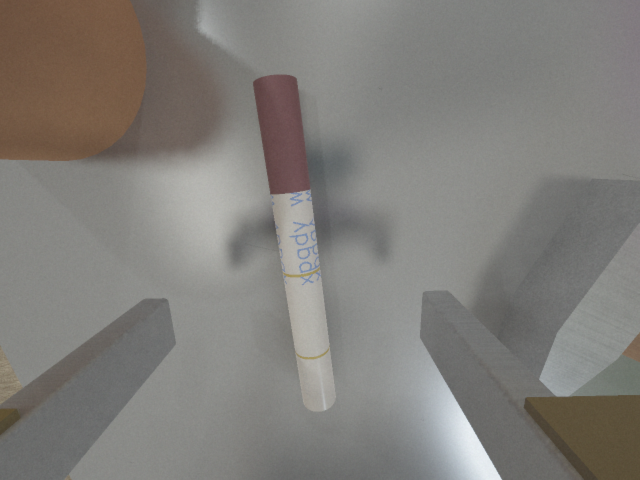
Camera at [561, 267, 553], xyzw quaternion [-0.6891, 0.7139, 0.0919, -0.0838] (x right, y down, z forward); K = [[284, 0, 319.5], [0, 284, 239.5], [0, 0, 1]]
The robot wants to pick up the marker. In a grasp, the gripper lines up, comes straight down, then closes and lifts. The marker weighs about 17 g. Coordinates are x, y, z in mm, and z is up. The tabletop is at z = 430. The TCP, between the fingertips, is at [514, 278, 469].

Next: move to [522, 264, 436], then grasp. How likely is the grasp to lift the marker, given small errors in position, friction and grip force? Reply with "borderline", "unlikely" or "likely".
likely

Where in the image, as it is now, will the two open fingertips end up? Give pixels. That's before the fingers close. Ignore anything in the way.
[240, 263] and [428, 257]

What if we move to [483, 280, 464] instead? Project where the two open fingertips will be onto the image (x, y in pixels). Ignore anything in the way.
[187, 388] and [405, 383]
